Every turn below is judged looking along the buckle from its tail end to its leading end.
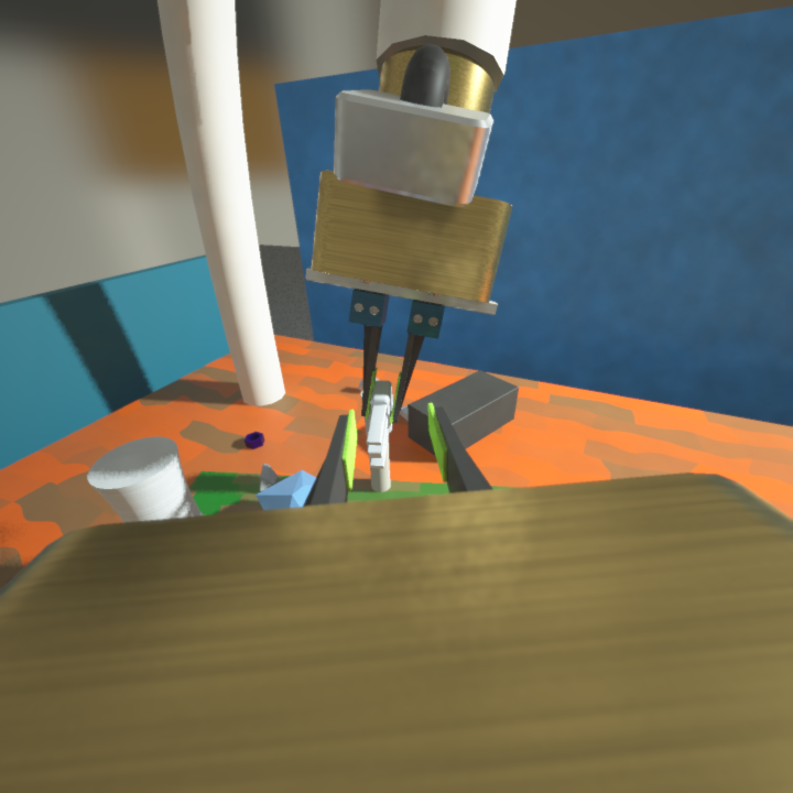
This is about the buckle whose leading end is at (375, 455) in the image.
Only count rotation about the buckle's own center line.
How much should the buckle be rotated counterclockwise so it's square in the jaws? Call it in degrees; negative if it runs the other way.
10
